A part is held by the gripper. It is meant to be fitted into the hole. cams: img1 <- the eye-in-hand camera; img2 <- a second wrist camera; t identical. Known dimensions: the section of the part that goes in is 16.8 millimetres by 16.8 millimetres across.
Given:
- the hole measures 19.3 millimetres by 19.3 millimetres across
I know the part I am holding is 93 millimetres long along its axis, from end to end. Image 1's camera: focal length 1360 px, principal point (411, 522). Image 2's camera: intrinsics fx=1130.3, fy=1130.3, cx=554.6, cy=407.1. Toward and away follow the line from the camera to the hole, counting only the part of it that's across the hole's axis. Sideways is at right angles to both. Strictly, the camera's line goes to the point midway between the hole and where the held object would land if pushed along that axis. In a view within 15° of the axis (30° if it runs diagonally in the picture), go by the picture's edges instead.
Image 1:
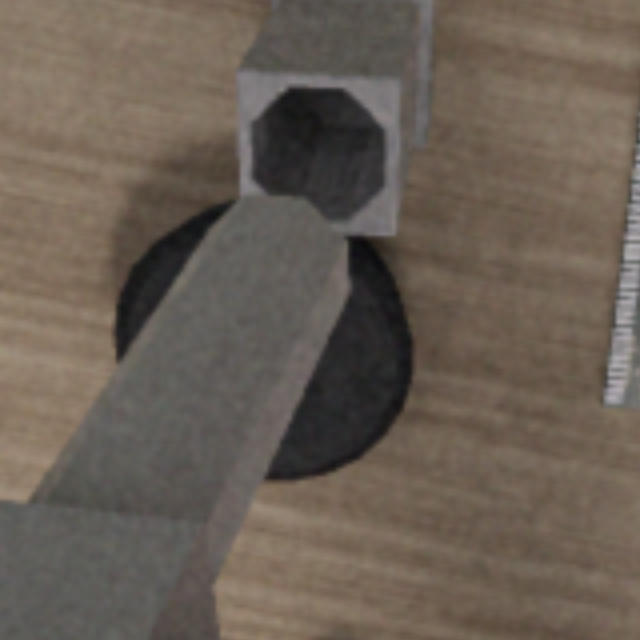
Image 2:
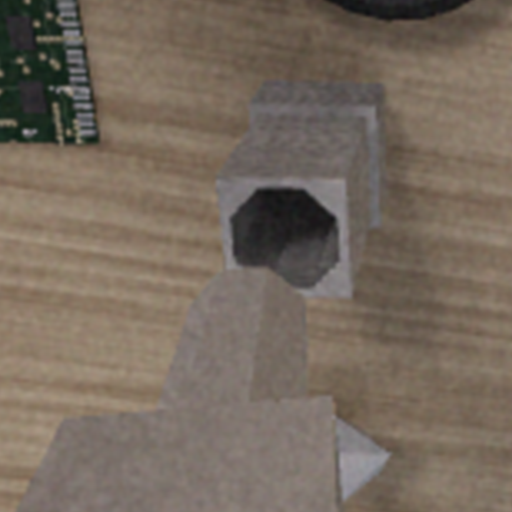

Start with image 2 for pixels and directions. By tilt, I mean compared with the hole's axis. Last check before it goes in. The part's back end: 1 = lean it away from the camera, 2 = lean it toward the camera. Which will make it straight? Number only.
1

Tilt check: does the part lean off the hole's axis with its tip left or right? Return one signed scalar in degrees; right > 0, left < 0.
-4

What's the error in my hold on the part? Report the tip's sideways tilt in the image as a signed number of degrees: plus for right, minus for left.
-4°
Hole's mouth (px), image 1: (318, 156)
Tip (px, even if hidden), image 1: (282, 256)
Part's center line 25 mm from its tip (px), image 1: (220, 366)
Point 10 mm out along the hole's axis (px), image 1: (309, 180)
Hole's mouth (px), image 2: (285, 240)
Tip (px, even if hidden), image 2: (251, 319)
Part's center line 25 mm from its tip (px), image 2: (241, 377)
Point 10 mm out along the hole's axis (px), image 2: (276, 260)
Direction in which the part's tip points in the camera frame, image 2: [-0.19, -0.38, 0.90]
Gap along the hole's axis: 36 mm
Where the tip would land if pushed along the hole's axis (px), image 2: (285, 239)
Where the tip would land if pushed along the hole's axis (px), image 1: (318, 158)

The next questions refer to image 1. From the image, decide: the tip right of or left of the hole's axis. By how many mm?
0 mm
